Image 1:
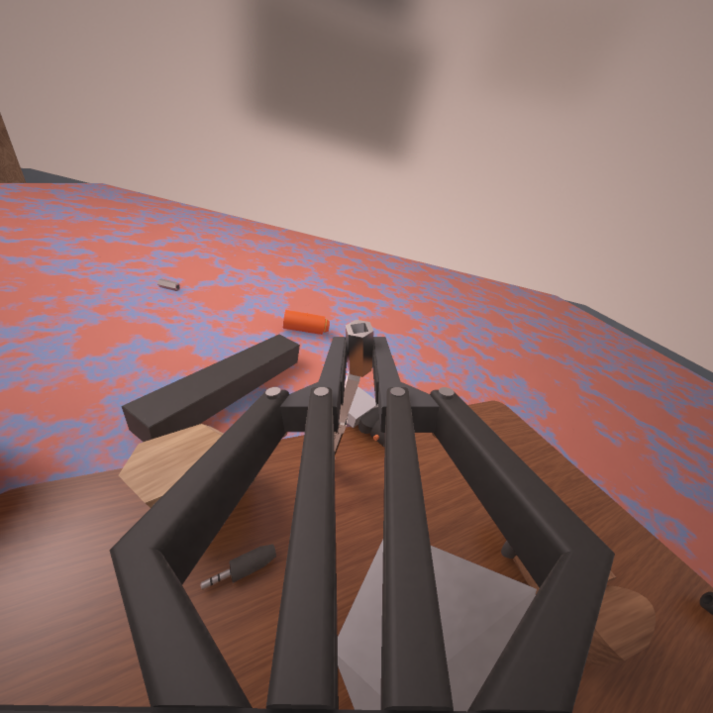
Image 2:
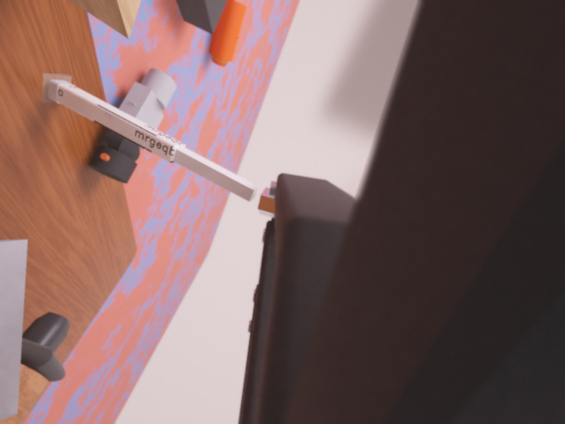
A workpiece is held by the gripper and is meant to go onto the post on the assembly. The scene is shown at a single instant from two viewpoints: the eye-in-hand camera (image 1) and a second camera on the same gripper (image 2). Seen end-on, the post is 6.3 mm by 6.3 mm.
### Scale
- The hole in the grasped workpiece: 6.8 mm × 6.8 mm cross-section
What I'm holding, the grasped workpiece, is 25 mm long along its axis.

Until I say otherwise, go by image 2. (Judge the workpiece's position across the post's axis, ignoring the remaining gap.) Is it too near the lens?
No

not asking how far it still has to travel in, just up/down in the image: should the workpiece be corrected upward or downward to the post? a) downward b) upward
b

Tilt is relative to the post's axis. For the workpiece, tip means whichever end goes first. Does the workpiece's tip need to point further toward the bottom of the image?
No

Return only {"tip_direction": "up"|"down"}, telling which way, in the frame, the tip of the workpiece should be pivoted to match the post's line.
{"tip_direction": "up"}

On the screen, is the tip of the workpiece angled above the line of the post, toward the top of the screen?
No

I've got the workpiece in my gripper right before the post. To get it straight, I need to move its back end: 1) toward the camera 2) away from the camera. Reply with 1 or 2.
2
